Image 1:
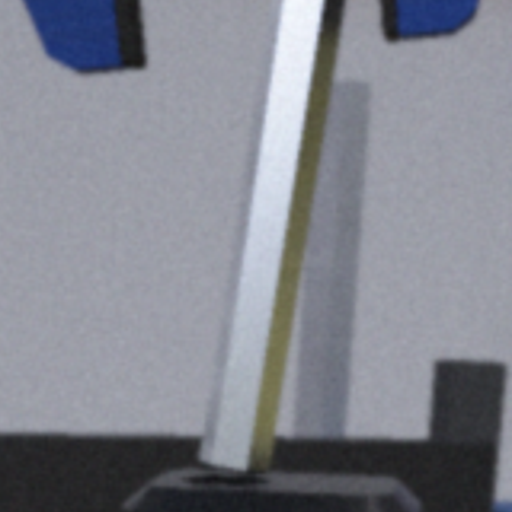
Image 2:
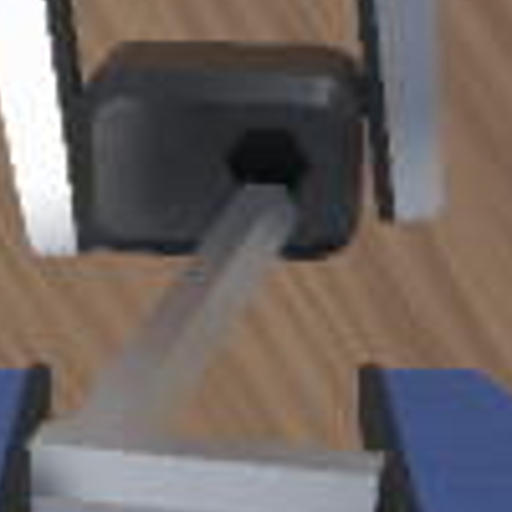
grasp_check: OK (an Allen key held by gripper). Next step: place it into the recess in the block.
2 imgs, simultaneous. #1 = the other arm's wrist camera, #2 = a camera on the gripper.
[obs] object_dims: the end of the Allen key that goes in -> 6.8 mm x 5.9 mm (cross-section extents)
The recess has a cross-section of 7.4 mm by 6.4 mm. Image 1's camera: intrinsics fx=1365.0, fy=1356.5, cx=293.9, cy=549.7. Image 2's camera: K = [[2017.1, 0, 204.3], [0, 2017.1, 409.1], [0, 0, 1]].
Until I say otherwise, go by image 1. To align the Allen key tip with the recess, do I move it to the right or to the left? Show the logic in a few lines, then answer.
Tip at (233, 469), recess at (225, 480)
Gap along the axis ≈ 0.6 mm
Pushed straight in, it lands at (233, 475)
Its miss has a component of 7.9 px to the right
Scale that way ≈ 10.59 px/mm
Offset = 7.9 / 10.59 = 0.7 mm
Answer: Left
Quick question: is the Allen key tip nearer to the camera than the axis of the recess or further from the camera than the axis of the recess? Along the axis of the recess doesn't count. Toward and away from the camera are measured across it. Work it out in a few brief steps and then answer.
Image 1: tip at (233, 469), recess at (225, 480)
Image 2: tip at (265, 213), recess at (266, 170)
Let g be the gap along the axis, d the offset away from image 1's camera, and s the offset to the right in image 1
s ≈ 0.7 mm
In image 1 it looks 1.0 mm out along the axis: 0.99 g + 0.13 d = 1.0
In image 2 it looks 3.8 mm out along the axis: 0.26 g + 0.88 d + 0.4 s = 3.8
Solving: g = 0.5 mm, d = 3.9 mm
Answer: Further
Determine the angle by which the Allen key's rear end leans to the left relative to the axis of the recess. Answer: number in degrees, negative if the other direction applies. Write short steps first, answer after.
Tip at (233, 469)
30 mm back along its center line: (284, 152)
If it were straight, that would be at (237, 146)
The difference has a component of 46.7 px to the right
At about 10.84 px/mm, that's 46.7 / 10.84 = 4.3 mm
Its rear end leans asin(4.3 / 30) = 8° that way, so its tip points to the left
Answer: -8
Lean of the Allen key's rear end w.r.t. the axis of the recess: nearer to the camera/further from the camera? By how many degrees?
Further, 1°
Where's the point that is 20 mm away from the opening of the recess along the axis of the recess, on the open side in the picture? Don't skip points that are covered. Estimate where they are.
(227, 262)
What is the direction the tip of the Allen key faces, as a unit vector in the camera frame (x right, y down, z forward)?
[-0.16, 0.97, 0.15]
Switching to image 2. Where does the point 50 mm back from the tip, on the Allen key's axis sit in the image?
(113, 437)
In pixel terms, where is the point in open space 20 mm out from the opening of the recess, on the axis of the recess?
(249, 232)
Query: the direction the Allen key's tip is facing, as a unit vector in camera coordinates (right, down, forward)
[0.24, -0.40, 0.89]
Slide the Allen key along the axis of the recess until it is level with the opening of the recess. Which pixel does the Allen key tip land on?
(265, 211)
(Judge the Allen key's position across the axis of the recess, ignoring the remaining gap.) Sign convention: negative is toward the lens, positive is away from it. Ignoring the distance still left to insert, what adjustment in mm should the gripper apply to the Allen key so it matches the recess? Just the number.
-3.8
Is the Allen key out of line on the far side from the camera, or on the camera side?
On the far side from the camera, 3.8 mm.
